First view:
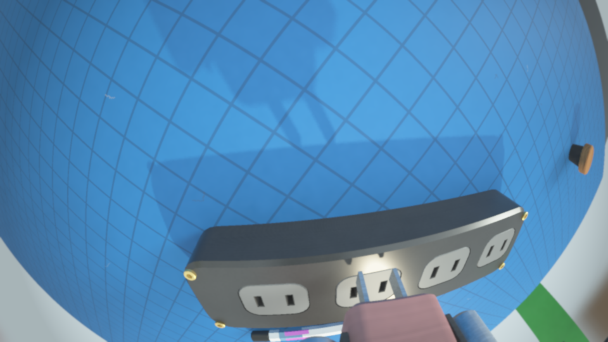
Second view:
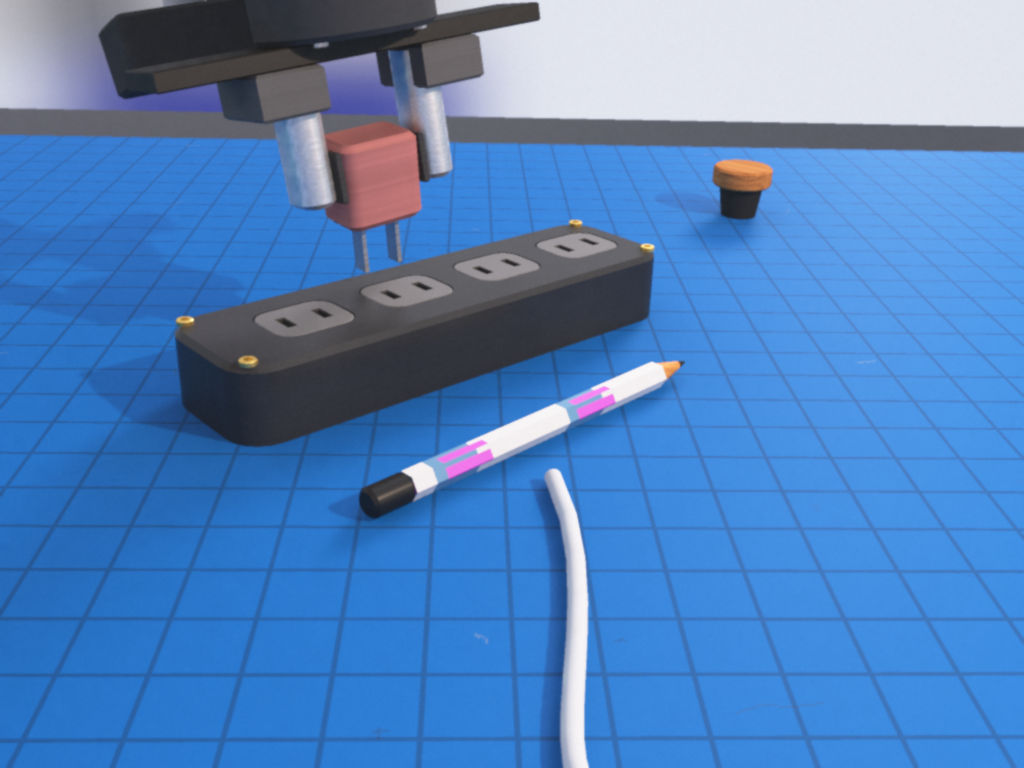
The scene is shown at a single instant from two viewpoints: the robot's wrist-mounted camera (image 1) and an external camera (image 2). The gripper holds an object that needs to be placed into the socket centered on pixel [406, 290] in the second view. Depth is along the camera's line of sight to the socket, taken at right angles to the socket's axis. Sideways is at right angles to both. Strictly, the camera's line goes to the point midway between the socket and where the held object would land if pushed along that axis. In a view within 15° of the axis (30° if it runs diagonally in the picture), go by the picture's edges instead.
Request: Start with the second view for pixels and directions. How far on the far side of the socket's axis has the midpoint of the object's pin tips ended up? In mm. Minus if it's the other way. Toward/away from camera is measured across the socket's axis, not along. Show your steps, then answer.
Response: The second view: tip at [379, 265], socket at [406, 290]
The first view: tip at [375, 274], socket at [368, 289]
Let g be the gap along the axis, d the offset away from the second view's camera, and s the offset to the right in the second view
s ≈ -8.8 mm
In the second view it looks 8.4 mm out along the axis: 0.94 g + 0.35 d = 8.4
In the first view it looks 4.3 mm across the axis (right is positive): 0.8 d + 0.6 s = 4.3
Solving: g = 4.5 mm, d = 12.0 mm
So: 12.0

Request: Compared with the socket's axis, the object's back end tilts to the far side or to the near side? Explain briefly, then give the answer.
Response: If it were straight, the object would be seen about 71° from end-on
It's seen about 68° from end-on
Its back end leans 71 - 68 = 3° to the near side, so its tip points to the far side
So: near side

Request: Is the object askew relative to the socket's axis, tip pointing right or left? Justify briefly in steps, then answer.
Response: Tip at [379, 265]
30 mm back along its center line: [370, 178]
If it were straight, that would be at [376, 176]
The difference has a component of 6.3 px left
At about 3.13 px/mm, that's 6.3 / 3.13 = 2.0 mm
Its back end leans asin(2.0 / 30) = 4° that way, so its tip points right
So: right
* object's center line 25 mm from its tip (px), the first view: [393, 334]
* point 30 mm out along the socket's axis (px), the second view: [405, 200]
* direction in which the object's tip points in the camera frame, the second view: [0.04, 0.88, 0.48]
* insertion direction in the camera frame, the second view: [-0.02, 0.90, 0.43]
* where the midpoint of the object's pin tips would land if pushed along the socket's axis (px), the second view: [379, 278]
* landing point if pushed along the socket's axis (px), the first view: [372, 266]

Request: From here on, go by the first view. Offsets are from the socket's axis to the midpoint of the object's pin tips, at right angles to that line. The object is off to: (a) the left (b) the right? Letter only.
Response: b

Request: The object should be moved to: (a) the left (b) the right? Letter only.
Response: a
